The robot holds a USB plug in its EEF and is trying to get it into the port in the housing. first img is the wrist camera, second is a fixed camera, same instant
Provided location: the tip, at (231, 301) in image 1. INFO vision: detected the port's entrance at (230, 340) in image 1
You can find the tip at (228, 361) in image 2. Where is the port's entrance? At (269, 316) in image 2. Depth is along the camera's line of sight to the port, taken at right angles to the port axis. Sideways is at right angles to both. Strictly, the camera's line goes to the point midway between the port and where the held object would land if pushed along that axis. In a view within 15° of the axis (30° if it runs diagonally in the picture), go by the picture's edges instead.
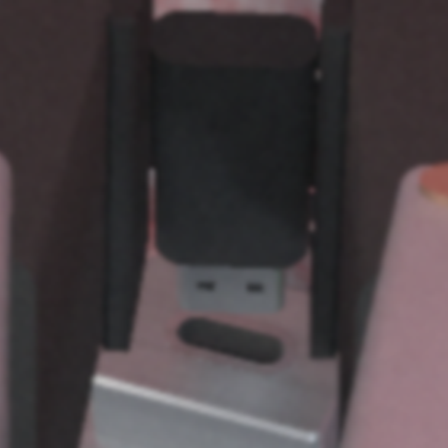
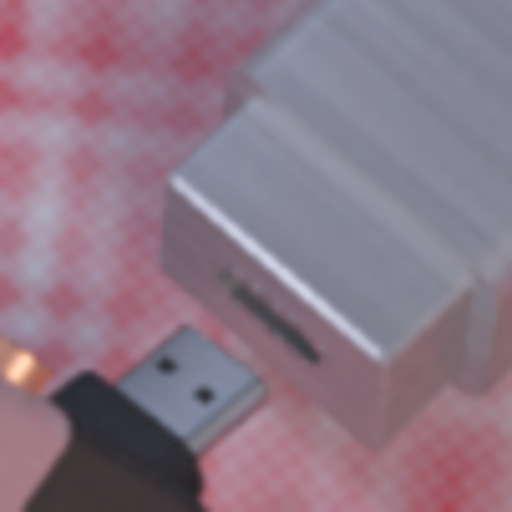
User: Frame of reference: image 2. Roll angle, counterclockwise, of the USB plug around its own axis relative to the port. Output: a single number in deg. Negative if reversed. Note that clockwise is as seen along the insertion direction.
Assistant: 18
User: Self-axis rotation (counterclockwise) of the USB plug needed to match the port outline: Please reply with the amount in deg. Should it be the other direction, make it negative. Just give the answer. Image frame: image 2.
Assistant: -18
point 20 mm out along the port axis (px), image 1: (216, 160)
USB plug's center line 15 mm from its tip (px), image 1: (233, 168)
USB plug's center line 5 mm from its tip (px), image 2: (169, 409)
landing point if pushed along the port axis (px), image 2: (269, 322)
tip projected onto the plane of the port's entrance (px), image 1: (233, 334)
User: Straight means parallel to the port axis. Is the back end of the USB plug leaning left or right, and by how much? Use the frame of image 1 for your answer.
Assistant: Right, 3°
